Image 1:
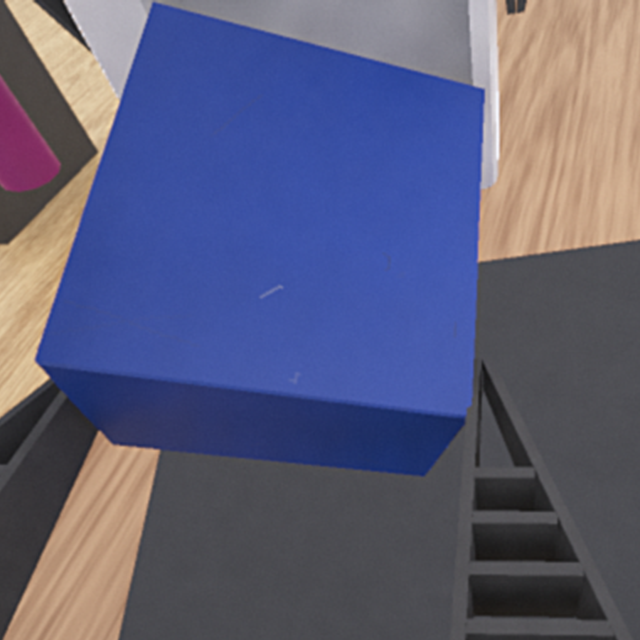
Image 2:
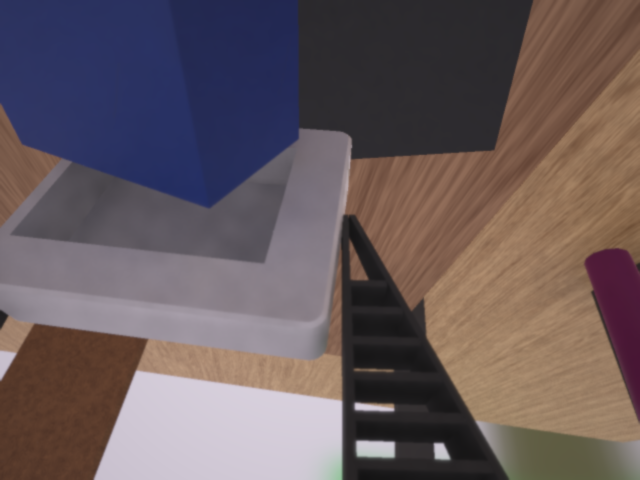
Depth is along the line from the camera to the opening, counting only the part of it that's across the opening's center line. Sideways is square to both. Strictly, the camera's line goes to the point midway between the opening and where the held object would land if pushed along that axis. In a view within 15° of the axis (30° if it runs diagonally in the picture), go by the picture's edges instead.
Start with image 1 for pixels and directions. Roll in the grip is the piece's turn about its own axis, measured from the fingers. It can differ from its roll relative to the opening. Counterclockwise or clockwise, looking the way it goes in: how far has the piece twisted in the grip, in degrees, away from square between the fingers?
clockwise, 18 degrees
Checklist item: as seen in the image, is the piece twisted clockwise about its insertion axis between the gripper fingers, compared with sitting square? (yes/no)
Yes
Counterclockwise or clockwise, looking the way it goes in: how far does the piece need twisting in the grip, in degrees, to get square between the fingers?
counterclockwise, 18 degrees
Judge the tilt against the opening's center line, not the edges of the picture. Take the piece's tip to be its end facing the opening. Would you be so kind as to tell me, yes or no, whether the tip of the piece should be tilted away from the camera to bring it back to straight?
Yes
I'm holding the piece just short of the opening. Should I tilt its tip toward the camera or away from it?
Away from the camera.
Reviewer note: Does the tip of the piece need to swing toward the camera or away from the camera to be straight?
The tip needs to swing 11° away from the camera.
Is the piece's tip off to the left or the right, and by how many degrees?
The left, 5°
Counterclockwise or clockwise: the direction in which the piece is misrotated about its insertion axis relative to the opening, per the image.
clockwise
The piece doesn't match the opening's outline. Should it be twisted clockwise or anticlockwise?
anticlockwise
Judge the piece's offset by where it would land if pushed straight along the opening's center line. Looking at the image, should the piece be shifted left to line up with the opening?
Yes
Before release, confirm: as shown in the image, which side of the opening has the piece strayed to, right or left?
Right
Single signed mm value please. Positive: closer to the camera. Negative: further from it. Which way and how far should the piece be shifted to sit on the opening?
6
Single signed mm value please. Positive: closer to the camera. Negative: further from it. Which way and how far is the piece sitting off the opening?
-6
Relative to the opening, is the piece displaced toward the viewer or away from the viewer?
Away from the viewer
